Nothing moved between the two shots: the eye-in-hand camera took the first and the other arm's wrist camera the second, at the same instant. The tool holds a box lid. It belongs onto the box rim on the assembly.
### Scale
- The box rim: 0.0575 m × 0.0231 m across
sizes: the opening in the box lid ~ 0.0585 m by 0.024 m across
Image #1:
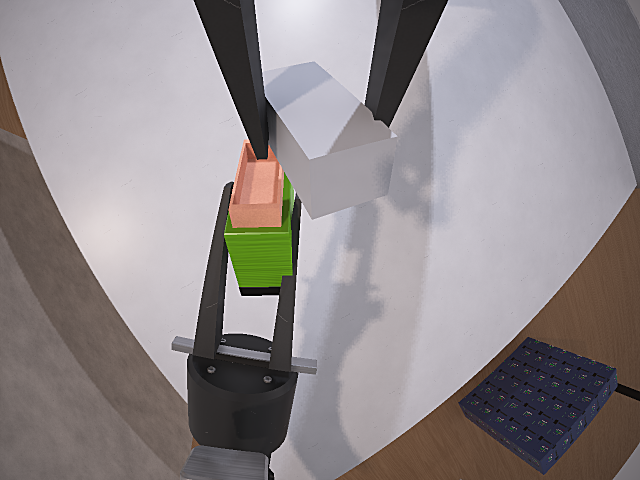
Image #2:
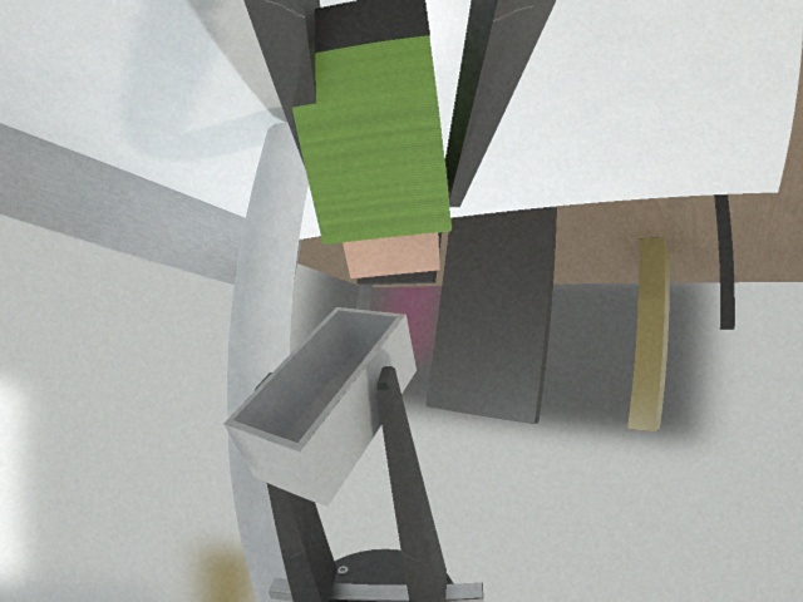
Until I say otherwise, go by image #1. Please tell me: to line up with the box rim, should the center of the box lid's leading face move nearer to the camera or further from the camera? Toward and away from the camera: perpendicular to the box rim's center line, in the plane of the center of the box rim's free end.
further
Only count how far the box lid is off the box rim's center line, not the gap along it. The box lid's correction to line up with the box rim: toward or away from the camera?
Away
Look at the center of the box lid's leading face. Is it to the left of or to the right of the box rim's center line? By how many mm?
right, 24 mm
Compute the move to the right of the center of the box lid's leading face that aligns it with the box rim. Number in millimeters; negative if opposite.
-24
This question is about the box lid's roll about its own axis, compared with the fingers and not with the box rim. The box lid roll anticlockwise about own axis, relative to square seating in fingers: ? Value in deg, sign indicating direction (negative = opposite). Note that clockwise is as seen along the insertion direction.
22
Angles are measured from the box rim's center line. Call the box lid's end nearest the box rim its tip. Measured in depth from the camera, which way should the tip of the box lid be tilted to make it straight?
Toward the camera
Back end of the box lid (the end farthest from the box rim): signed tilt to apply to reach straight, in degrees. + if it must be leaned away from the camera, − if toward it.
2°
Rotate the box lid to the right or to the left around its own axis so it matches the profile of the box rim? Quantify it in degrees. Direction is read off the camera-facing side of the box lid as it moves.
left, 22 degrees
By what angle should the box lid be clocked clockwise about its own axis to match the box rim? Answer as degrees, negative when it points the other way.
22
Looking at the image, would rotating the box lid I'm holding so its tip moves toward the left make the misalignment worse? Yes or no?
No
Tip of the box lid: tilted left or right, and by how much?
Right by 2°
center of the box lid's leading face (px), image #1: (314, 154)
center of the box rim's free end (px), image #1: (259, 169)
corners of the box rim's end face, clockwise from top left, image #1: (243, 139), (284, 138), (279, 208), (228, 209)
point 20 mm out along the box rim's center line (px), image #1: (255, 136)
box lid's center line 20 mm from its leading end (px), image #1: (312, 110)
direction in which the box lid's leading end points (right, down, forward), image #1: [0.01, 0.62, 0.78]
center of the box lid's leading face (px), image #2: (321, 364)
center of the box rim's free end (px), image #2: (400, 229)
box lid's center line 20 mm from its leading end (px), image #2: (337, 411)
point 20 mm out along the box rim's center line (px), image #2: (409, 283)
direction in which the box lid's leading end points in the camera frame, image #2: [-0.16, -0.86, -0.49]
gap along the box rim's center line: 29 mm
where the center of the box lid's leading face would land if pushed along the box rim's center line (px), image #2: (296, 283)
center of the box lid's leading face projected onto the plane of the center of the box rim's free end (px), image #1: (313, 207)
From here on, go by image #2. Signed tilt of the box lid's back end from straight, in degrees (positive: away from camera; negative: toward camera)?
-3°
